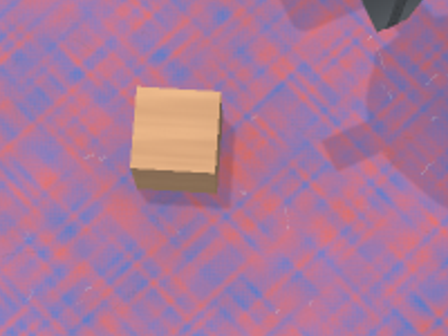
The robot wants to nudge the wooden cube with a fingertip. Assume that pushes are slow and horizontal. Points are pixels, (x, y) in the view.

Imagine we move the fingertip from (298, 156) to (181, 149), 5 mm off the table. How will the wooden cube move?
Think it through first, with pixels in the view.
In the view, it goes mostly left.
The center of mass is at (178, 141). Projected to the push's height, it's at (179, 148).
The push's line passes through the center of mass.
Pushing left, through the center of mass, slides it with almost no turn.
Answer: It slides along with almost no turn.
